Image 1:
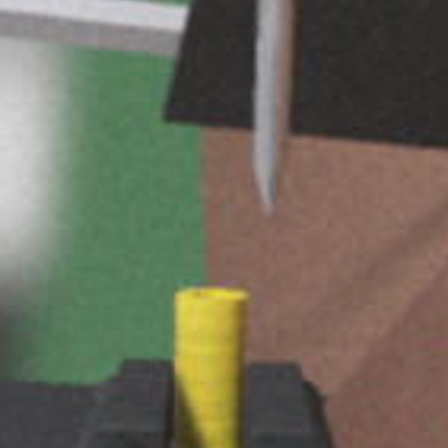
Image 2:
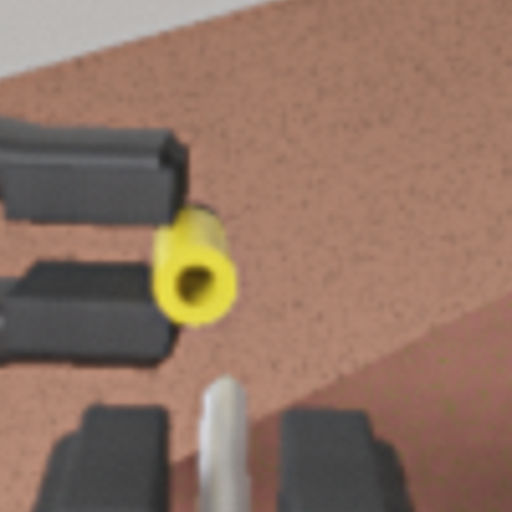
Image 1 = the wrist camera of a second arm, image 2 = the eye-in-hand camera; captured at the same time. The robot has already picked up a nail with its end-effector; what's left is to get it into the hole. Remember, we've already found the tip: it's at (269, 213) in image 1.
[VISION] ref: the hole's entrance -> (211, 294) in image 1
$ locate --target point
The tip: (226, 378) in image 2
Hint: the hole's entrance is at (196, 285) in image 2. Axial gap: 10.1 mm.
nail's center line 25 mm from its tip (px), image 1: (276, 17)
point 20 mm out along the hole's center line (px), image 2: (203, 341)
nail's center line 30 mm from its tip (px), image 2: (224, 499)
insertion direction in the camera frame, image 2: [-0.06, -0.13, 0.99]
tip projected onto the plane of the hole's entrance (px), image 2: (221, 348)
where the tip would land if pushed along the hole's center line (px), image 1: (267, 292)
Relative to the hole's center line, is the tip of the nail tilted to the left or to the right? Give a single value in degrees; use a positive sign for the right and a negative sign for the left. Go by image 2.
4
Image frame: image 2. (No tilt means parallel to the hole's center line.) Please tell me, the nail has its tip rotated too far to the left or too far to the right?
Too far to the right.
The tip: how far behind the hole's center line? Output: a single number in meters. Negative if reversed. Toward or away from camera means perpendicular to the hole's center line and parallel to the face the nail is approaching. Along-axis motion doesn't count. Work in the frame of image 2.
0.0075
